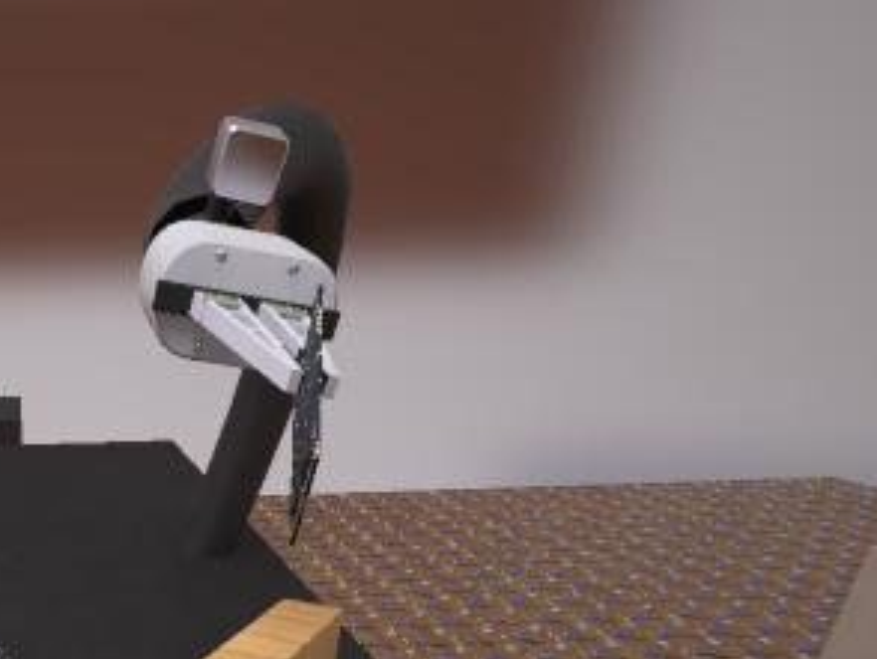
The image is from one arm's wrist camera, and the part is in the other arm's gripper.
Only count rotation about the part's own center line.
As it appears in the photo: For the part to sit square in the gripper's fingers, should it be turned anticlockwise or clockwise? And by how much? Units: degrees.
16° clockwise
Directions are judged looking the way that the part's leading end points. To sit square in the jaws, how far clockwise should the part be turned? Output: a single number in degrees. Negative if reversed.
-16
